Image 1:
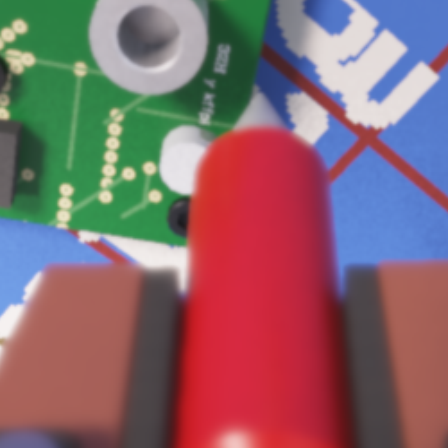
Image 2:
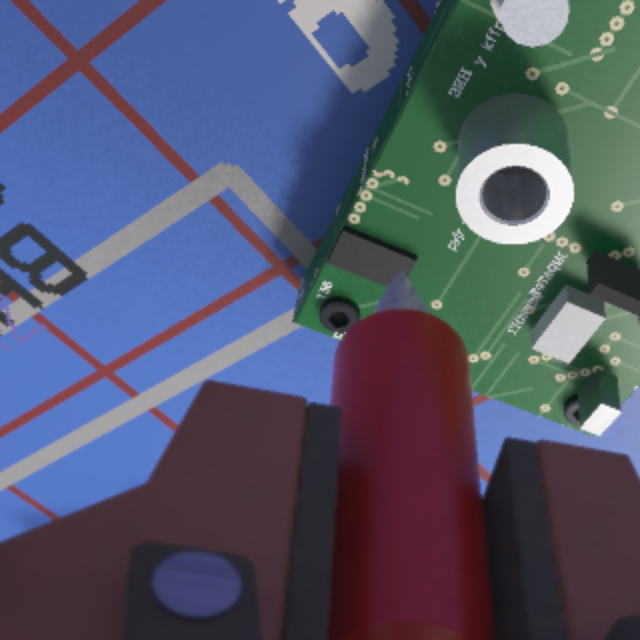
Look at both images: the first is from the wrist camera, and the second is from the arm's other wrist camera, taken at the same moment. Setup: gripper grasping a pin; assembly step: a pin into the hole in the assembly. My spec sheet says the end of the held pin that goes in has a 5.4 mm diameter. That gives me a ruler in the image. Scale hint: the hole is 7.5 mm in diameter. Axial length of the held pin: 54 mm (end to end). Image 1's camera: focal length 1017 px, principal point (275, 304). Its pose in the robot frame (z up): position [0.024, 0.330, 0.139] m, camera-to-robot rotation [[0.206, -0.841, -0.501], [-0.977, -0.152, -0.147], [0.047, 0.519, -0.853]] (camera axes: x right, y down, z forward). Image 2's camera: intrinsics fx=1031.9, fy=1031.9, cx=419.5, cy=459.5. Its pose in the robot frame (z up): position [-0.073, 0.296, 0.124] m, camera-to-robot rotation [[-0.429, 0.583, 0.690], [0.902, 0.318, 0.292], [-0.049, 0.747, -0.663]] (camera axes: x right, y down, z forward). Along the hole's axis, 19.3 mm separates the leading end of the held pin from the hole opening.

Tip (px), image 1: (260, 96)
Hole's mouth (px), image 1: (148, 38)
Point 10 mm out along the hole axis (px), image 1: (143, 65)
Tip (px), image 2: (400, 274)
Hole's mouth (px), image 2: (514, 196)
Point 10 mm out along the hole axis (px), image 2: (515, 248)
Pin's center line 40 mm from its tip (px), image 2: (402, 554)
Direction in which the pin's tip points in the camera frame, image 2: [-0.02, -0.65, 0.76]
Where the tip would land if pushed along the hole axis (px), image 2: (411, 168)
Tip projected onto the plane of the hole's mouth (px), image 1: (254, 40)
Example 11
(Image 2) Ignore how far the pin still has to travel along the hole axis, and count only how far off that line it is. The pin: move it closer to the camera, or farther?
Farther
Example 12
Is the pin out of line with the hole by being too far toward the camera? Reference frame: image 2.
Yes
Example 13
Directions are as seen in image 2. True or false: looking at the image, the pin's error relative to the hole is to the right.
False
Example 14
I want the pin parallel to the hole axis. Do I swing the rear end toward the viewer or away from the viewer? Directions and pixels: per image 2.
Away
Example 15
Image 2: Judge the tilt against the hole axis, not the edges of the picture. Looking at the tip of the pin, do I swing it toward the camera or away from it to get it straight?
Toward
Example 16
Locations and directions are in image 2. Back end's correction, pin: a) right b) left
b
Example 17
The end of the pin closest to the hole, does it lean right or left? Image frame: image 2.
It leans left.
